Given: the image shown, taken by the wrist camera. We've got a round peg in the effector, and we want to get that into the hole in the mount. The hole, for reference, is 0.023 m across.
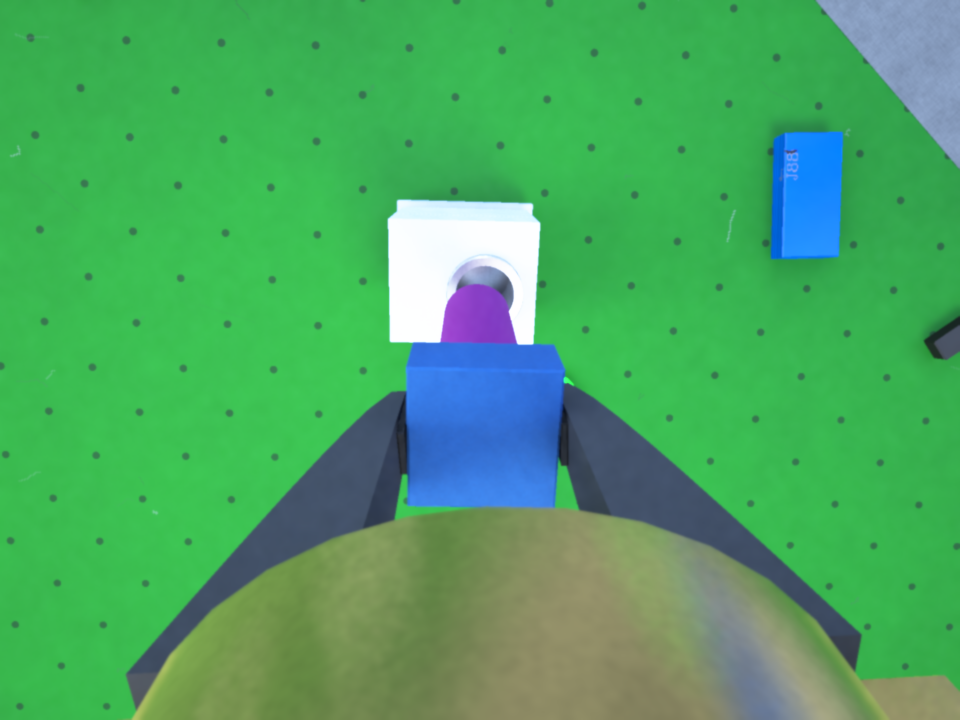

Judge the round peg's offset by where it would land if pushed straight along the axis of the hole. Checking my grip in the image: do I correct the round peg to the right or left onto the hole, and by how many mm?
Right, 3.6 mm

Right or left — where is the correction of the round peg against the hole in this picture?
Right

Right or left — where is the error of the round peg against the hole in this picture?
Left
